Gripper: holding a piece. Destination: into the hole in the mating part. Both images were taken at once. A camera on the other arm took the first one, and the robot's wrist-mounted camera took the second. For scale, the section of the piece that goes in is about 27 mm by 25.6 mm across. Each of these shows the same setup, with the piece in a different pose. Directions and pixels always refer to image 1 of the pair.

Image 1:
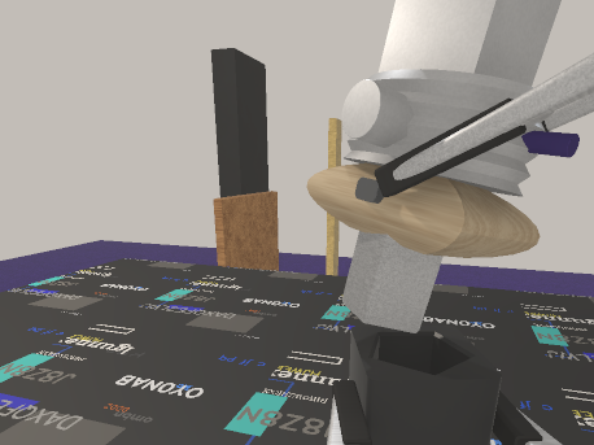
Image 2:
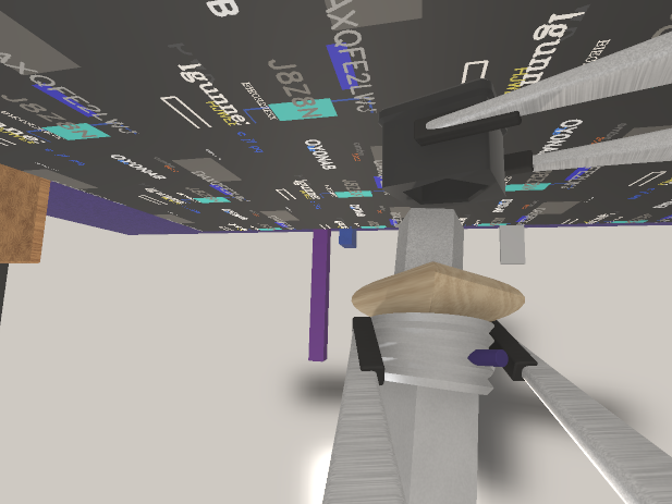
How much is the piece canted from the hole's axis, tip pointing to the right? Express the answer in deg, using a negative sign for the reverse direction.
-11.5

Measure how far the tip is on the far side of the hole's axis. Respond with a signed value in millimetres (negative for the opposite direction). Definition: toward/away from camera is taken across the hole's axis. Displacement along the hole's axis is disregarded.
6

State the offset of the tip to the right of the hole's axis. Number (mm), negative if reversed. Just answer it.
-11

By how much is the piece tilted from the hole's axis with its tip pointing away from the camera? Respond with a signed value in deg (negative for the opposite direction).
-3.8
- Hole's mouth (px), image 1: (417, 348)
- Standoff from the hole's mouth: 8 mm

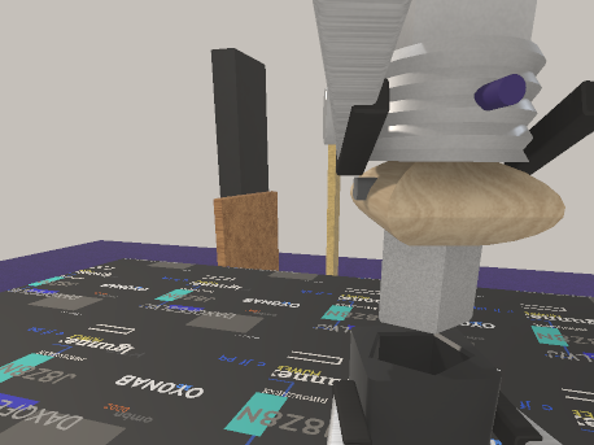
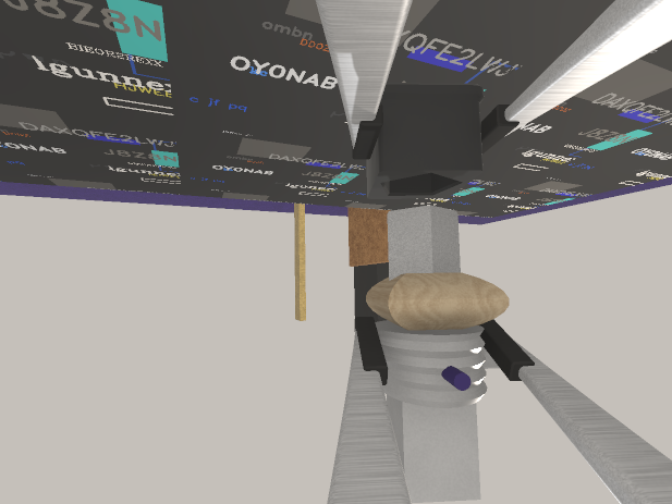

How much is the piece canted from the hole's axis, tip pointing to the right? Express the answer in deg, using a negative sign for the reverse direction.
0.0

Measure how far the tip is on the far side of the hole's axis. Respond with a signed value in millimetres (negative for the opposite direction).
0

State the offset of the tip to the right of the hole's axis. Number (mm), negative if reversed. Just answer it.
0

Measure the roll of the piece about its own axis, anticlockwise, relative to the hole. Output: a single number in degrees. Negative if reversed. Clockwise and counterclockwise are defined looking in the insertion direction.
0.0

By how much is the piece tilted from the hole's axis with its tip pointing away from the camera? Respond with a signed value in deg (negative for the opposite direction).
0.0
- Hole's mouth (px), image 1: (417, 348)
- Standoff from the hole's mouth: 11 mm

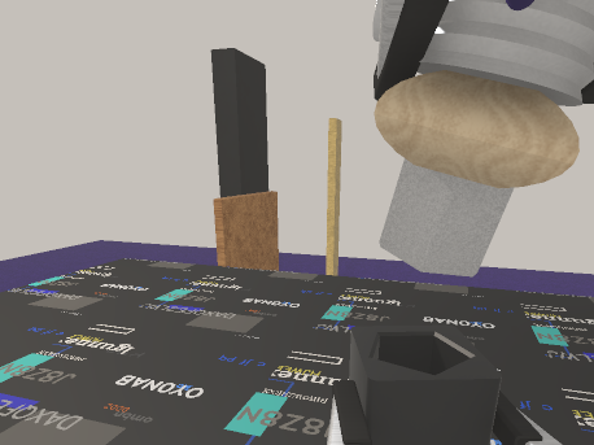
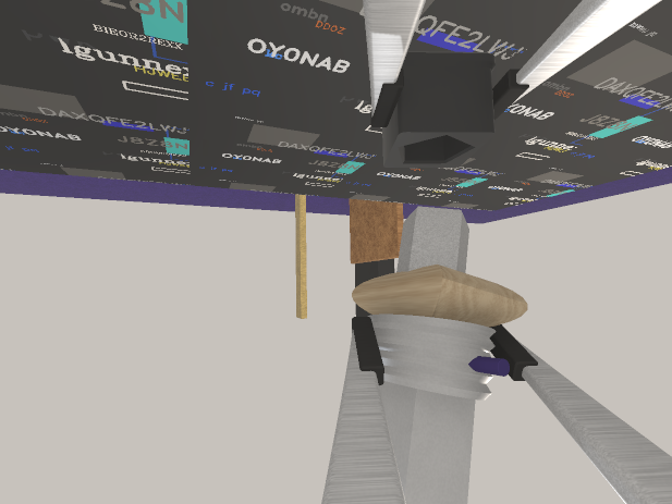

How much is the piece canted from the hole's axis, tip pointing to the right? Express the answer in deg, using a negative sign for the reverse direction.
-13.7

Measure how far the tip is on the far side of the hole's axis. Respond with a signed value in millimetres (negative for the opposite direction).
-1

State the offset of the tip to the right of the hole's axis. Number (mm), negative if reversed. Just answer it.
0

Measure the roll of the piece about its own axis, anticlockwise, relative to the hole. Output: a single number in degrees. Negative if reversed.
-22.4

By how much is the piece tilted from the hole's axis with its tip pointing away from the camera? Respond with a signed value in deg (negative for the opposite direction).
5.1
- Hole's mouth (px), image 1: (417, 348)
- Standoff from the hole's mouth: 28 mm

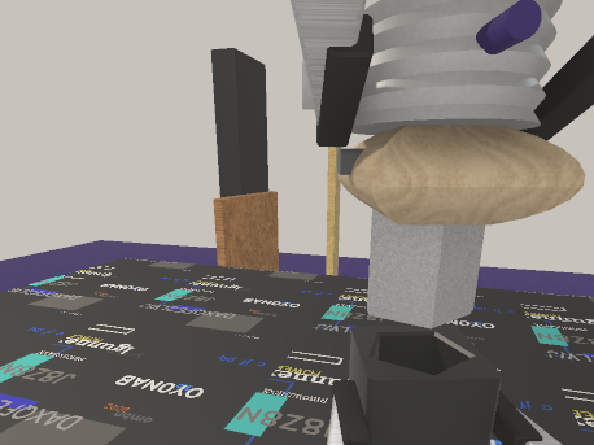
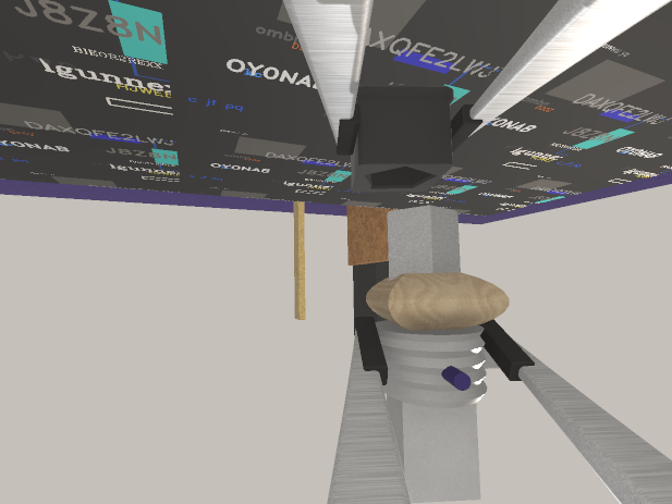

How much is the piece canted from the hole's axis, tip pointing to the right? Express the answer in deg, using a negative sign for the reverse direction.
0.0

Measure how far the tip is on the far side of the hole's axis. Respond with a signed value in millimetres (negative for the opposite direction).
-14

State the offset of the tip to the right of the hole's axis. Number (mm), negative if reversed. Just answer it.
-2

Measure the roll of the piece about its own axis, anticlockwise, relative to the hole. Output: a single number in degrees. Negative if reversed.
0.0

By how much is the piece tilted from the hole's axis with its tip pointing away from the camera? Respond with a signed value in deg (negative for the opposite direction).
0.0
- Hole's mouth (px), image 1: (417, 348)
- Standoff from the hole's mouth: 17 mm

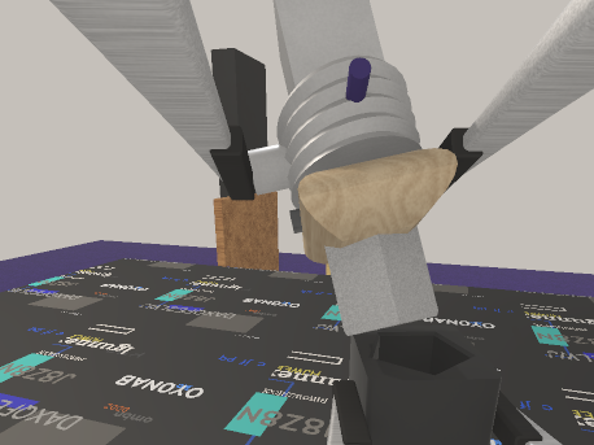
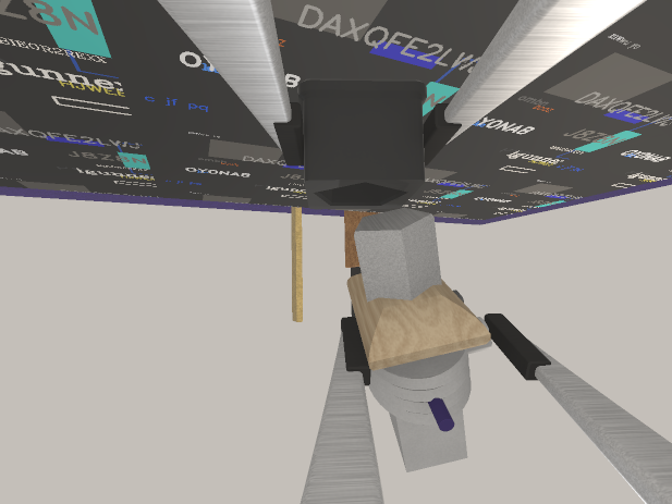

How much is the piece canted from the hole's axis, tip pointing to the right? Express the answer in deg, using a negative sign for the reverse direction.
18.3

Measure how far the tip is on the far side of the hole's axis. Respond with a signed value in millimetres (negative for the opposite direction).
-6

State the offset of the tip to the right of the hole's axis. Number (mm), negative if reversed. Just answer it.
-9

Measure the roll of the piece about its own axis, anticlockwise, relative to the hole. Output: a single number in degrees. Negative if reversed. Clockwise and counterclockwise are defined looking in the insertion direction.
0.0

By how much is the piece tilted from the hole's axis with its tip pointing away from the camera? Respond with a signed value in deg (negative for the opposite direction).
-21.4
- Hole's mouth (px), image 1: (417, 348)
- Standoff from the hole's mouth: 9 mm
